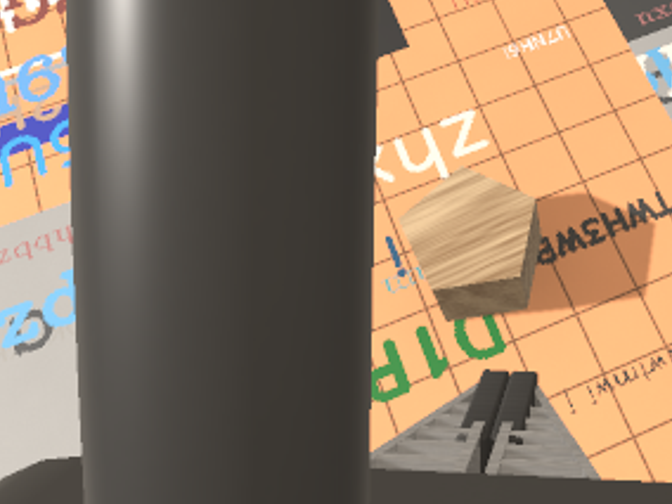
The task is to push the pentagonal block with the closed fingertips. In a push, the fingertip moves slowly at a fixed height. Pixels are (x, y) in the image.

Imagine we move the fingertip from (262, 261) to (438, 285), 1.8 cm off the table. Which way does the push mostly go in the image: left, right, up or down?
right

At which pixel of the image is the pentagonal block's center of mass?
(475, 247)

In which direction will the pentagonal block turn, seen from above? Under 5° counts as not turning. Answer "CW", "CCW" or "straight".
CCW
